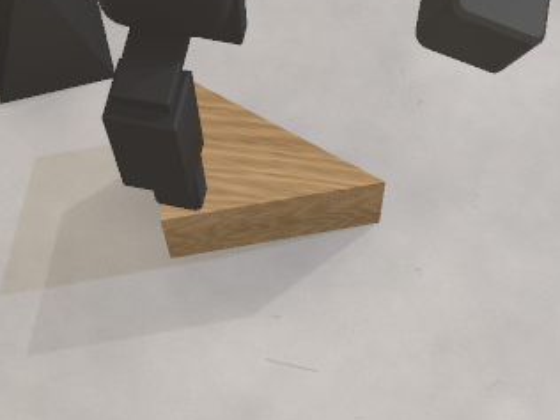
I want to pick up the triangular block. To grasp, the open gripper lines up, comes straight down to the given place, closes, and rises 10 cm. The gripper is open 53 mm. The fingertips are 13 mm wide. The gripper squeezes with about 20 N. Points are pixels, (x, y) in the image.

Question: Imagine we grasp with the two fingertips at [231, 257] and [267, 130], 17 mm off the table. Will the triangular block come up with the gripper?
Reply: Yes
